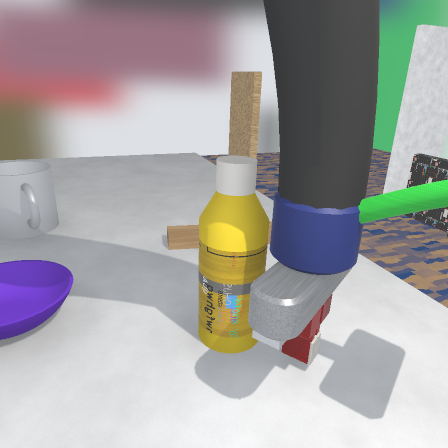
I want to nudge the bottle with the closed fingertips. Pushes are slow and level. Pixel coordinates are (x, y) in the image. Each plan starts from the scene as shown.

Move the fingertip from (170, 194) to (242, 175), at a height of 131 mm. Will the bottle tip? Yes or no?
Yes

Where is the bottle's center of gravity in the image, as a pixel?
(232, 266)

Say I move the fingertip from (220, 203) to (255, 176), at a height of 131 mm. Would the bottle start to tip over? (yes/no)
yes
